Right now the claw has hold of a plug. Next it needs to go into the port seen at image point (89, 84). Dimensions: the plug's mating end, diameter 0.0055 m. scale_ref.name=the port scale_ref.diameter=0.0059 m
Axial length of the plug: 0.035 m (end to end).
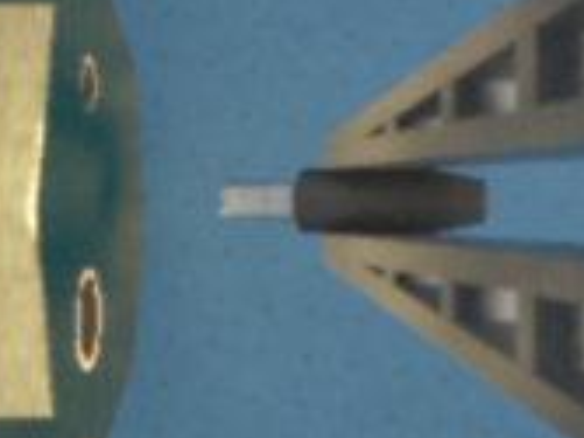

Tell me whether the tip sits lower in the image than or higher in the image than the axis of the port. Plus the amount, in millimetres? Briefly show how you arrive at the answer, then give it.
Tip at (225, 201), port at (89, 84)
Gap along the axis ≈ 19.5 mm
Pushed straight in, it lands at (84, 201)
Its miss has a component of 116.9 px toward the bottom of the picture
Scale that way ≈ 7.21 px/mm
Offset = 116.9 / 7.21 = 16.2 mm
Answer: 16.2 mm lower
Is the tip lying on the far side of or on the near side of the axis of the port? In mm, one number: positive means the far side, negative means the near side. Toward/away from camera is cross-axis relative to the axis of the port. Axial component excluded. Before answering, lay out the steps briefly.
Tip at (225, 201), port at (89, 84)
Gap along the axis ≈ 19.5 mm
Pushed straight in, it lands at (84, 201)
Its miss has a component of 6.3 px to the near side
Scale that way ≈ 1.67 px/mm
Offset = 6.3 / 1.67 = 3.8 mm
Answer: -3.8
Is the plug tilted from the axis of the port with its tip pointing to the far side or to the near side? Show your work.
If it were straight, the plug would be seen about 84° from end-on
It's seen about 72° from end-on
Its tail end leans 84 - 72 = 12° to the near side, so its tip points to the far side
Answer: Far side
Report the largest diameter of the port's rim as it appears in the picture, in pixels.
42
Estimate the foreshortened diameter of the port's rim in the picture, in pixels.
10
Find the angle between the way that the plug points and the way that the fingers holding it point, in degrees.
59
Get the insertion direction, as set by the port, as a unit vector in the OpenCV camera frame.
[-1.00, 0.00, 0.06]
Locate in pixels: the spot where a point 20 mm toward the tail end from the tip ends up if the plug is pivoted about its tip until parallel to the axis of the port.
(371, 201)
